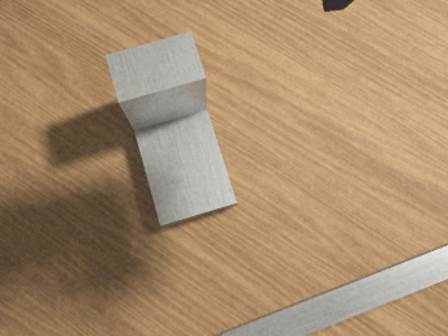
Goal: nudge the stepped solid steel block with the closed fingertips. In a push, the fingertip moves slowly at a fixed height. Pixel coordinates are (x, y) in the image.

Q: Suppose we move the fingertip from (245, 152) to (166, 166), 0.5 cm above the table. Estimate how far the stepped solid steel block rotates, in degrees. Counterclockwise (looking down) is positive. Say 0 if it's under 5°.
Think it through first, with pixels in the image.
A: In the image, it goes mostly left.
The center of mass is at (169, 113). Projected to the push's height, it's at (171, 123).
The push's line passes below the center of mass.
Pushing left, below the center of mass, turns it clockwise.
Answer: -45
